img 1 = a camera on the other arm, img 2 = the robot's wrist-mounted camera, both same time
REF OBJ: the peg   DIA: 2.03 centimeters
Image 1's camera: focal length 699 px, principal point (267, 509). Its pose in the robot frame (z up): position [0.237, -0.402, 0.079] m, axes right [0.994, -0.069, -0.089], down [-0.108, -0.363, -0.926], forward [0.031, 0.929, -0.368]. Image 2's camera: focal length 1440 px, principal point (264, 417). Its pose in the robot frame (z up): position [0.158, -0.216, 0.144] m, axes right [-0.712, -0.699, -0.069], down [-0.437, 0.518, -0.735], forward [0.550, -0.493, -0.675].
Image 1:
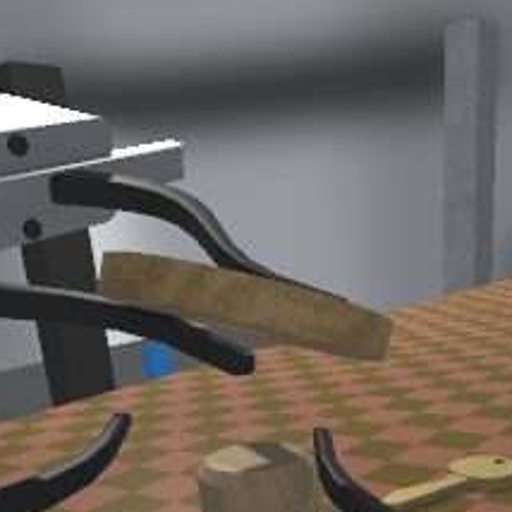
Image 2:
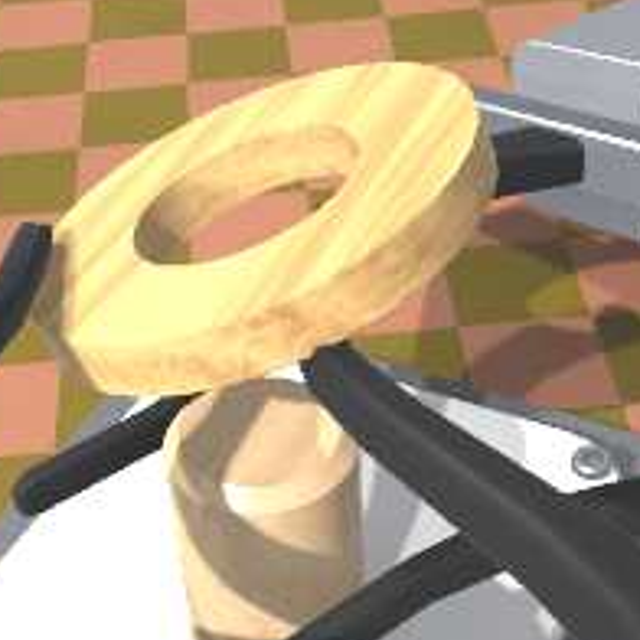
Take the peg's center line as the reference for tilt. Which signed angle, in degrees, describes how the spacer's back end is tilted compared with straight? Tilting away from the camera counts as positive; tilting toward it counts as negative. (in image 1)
+9°

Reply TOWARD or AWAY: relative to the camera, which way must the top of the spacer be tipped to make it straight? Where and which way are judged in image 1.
TOWARD

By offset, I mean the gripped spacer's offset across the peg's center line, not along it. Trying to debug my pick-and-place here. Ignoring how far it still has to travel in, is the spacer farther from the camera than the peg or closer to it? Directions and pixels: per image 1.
Closer

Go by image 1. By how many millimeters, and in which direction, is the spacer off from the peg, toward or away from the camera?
3.4 mm toward the camera
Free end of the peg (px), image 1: (254, 456)
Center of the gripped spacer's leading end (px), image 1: (242, 330)
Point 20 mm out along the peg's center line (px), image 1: (242, 335)
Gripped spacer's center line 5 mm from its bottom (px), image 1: (249, 297)
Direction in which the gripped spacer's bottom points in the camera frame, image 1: [-0.22, 0.96, 0.20]
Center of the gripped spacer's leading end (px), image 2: (268, 243)
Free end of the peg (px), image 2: (259, 429)
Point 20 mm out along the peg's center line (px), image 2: (244, 272)
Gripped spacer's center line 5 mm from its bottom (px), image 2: (246, 199)
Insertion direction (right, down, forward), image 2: [0.07, 0.73, 0.67]
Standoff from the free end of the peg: 0.0213 m
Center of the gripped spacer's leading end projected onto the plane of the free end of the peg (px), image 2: (282, 412)
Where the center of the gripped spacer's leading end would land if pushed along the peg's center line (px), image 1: (255, 461)
